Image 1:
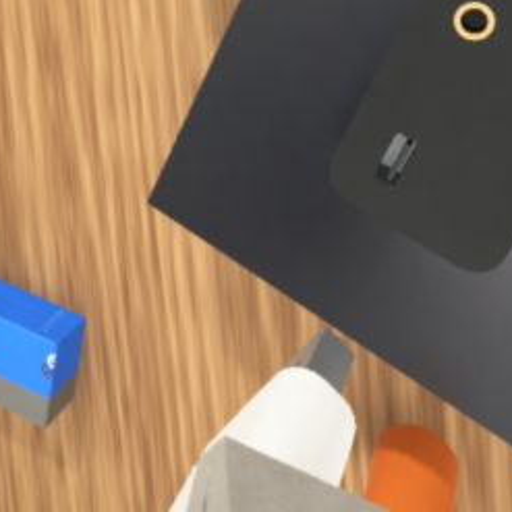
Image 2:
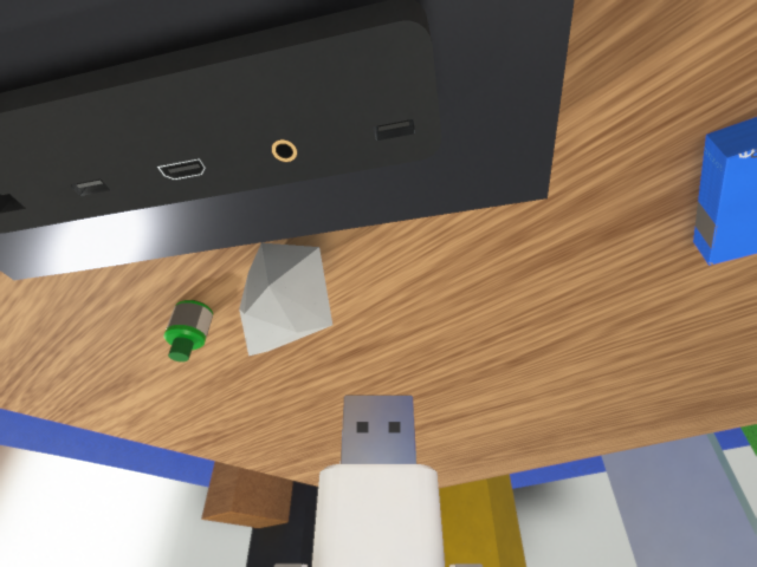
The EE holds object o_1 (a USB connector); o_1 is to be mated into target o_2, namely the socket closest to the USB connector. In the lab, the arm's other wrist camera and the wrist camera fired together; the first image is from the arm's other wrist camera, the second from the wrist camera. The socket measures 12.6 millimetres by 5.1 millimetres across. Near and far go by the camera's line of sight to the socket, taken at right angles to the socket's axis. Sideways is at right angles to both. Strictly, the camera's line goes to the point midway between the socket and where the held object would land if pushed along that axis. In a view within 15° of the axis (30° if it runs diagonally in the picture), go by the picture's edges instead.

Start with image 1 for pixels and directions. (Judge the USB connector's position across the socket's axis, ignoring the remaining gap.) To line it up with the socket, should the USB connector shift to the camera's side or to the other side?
the other side
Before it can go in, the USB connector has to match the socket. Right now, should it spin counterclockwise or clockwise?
counterclockwise
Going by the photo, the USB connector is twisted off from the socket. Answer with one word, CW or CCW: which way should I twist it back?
CCW
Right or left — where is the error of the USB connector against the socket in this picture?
Right
